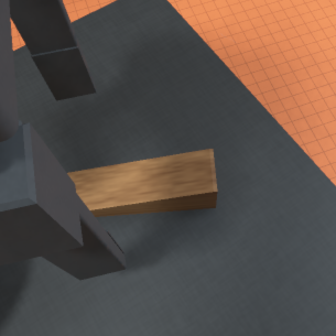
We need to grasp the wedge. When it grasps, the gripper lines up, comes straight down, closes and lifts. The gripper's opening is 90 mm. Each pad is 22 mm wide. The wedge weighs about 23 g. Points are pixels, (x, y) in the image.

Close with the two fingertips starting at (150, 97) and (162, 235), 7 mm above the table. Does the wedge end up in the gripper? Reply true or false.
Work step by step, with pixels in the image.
Way in: clear.
The fingers overlap it by 13 mm from their tips.
Width at the pads: 25 mm
Once gripped, the pads press on it head-on.
Weight: about 23 g
Center of mass: (142, 187), 9 mm horizontally from the middle of where it's gripped
The pads can hold that.
Answer: true
